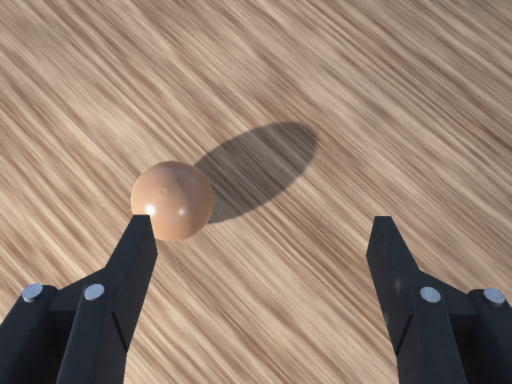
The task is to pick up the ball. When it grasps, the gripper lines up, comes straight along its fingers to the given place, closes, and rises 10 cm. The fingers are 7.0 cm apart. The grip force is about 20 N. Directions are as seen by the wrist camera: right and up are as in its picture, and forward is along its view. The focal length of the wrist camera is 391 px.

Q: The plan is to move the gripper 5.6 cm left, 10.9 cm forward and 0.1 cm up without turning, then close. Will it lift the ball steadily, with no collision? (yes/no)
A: yes

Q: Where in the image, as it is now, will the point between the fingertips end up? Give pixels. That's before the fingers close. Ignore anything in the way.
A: [166, 214]
